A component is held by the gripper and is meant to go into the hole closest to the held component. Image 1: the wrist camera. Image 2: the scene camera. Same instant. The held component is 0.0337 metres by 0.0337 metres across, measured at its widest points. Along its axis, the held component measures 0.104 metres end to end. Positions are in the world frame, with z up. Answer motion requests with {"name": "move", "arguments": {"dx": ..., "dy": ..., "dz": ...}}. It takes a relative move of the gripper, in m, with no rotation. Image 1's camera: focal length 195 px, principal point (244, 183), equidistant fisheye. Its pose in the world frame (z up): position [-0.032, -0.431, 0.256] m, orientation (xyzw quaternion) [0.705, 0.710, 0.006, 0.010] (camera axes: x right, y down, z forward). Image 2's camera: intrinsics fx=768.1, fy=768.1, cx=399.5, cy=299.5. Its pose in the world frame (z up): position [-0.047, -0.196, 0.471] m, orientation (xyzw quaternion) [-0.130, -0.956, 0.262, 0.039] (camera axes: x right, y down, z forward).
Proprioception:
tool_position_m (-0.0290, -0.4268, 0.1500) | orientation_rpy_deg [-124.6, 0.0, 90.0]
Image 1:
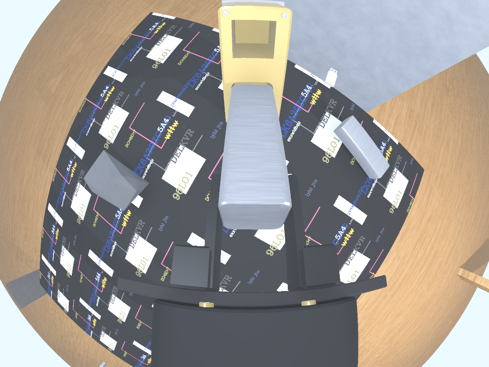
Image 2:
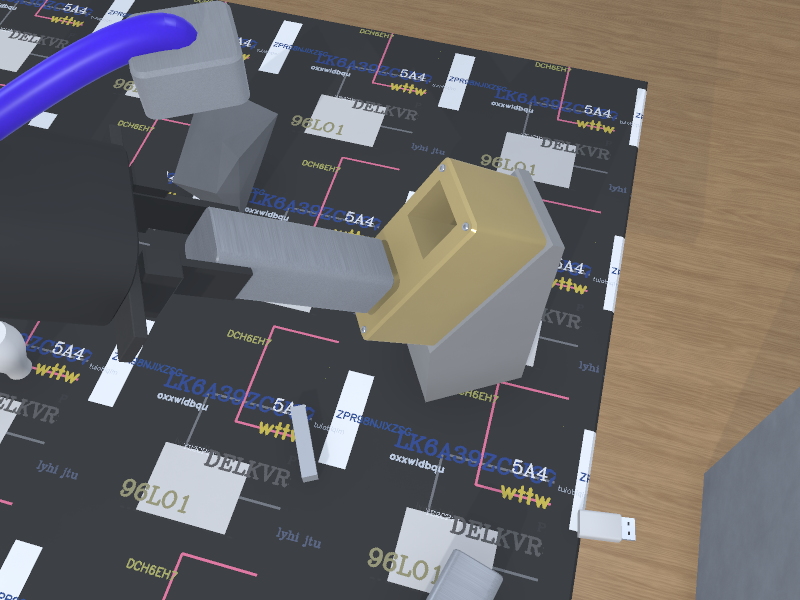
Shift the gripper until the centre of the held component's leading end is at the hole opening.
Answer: {"name": "move", "arguments": {"dx": -0.0026, "dy": 0.0001, "dz": -0.0020}}
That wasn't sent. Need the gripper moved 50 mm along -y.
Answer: {"name": "move", "arguments": {"dx": 0.0000, "dy": -0.0500, "dz": 0.0000}}
